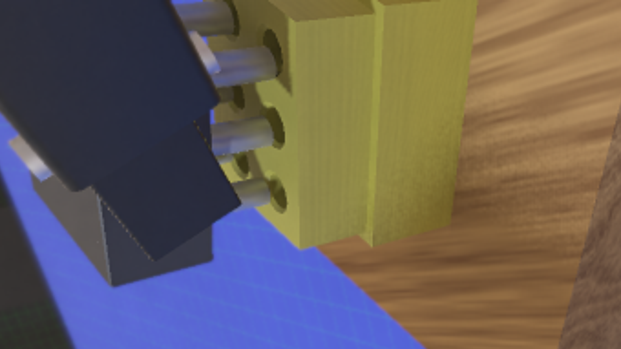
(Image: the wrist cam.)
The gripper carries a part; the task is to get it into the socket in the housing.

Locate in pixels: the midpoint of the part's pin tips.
[245, 108]
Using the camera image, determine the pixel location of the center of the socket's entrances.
[252, 108]
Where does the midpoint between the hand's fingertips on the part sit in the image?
[117, 136]
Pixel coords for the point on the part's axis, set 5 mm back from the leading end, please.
[218, 113]
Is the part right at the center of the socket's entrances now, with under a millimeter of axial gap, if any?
yes
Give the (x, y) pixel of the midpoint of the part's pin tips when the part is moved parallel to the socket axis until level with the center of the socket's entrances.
[246, 108]
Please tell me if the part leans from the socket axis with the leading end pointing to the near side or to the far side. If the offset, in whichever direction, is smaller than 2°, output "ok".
ok
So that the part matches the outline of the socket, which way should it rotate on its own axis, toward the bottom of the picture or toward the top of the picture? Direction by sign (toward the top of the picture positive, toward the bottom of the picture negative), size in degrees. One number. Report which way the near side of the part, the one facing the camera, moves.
8.3
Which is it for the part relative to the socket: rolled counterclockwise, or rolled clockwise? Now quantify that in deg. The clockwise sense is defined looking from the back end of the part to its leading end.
clockwise, 8.3°
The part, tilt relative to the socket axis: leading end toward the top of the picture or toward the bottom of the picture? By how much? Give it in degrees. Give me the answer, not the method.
0.0°
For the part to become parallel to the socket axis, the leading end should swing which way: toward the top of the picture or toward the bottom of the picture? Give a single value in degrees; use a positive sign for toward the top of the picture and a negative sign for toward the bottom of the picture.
0.0
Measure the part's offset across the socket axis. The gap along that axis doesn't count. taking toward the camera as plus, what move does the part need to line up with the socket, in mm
+2.2 mm
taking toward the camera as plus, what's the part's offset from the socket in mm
-2.2 mm
